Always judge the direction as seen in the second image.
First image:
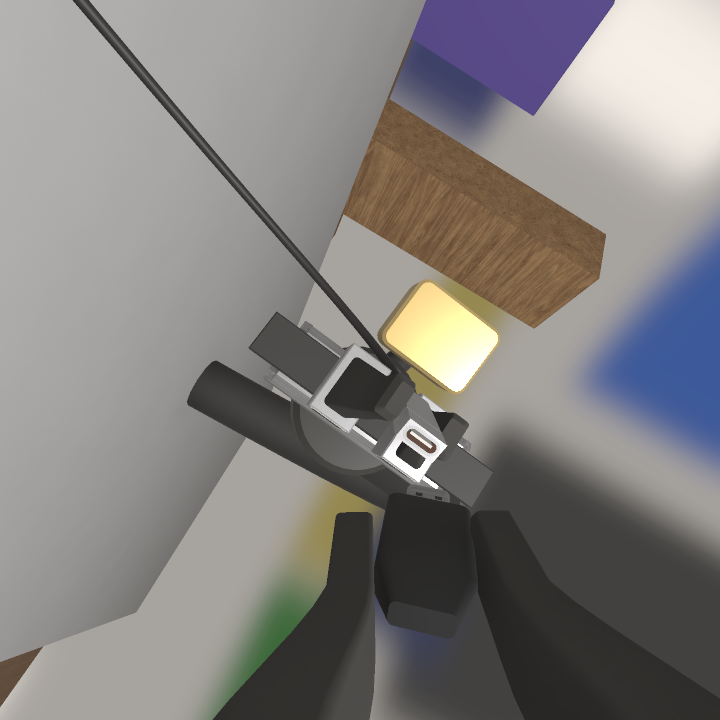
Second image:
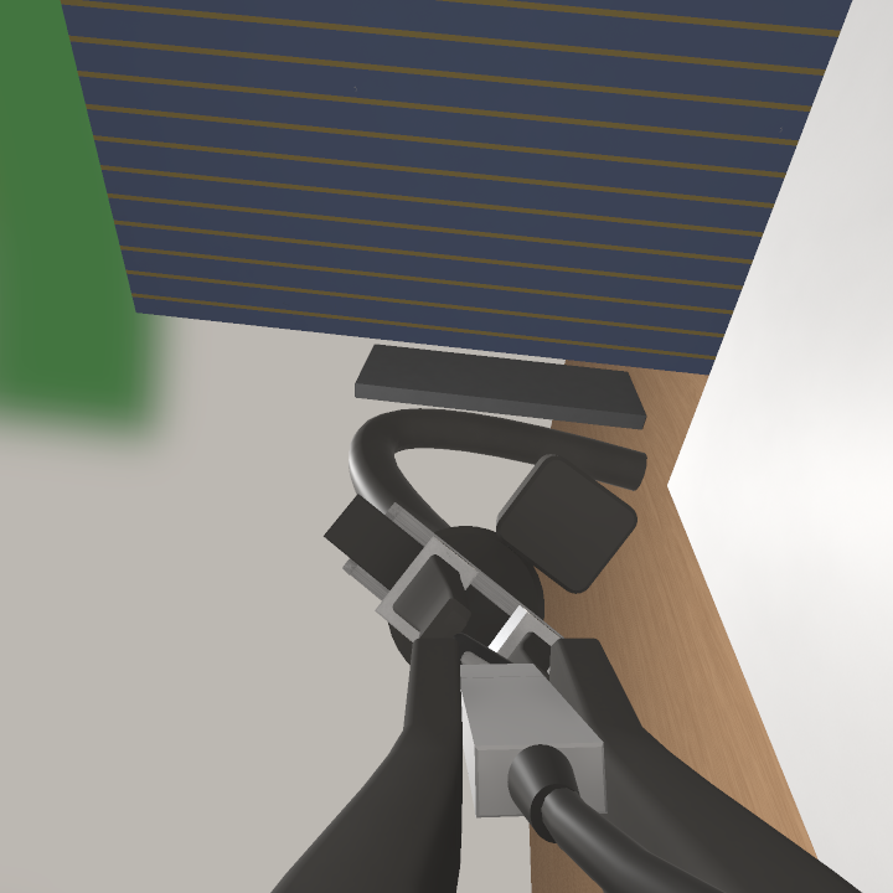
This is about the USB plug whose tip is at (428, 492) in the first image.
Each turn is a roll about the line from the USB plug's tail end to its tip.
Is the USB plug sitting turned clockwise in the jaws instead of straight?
No
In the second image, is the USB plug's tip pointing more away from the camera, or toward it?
Toward
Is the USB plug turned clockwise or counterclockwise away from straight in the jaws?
Counterclockwise
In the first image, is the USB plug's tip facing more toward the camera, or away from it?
Away
